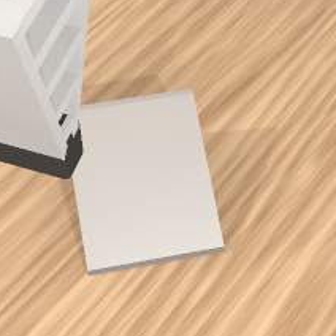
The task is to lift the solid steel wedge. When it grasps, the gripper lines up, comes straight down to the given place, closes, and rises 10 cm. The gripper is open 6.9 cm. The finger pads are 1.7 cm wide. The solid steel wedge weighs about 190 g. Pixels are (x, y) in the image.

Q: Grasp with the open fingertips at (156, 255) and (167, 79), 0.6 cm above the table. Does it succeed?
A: No.
